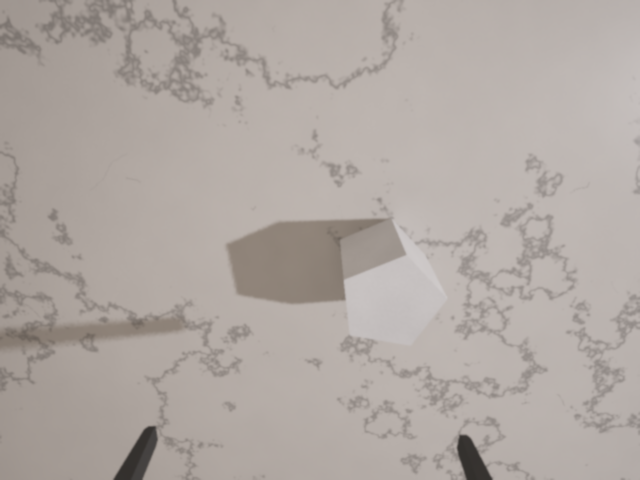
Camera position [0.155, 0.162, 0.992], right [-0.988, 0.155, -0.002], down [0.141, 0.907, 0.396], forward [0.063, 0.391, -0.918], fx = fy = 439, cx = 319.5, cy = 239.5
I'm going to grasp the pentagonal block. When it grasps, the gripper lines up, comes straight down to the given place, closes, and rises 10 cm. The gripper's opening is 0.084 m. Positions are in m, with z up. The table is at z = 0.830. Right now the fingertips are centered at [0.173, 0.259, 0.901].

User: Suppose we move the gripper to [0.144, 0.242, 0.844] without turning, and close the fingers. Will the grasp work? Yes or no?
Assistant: Yes

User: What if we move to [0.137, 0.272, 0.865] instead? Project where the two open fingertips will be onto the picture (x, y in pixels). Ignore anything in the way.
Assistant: [300, 366] and [531, 372]

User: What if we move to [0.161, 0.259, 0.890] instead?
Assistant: [208, 397] and [486, 405]

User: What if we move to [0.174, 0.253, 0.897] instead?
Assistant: [154, 403] and [451, 411]

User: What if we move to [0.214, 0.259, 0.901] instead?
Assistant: [16, 449] and [312, 457]
